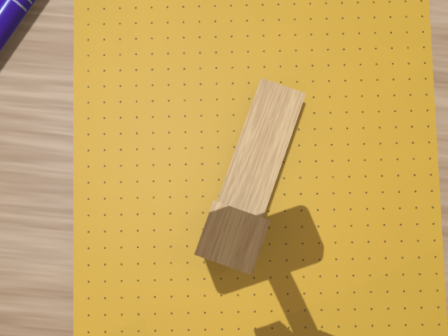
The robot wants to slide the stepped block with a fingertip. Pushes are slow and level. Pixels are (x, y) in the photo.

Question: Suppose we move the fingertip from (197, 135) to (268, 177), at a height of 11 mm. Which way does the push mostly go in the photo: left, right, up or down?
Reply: right

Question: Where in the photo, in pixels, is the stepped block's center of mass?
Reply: (244, 196)

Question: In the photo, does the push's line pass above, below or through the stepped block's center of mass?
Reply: Above it

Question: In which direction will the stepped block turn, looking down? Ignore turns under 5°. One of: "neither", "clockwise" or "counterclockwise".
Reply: clockwise
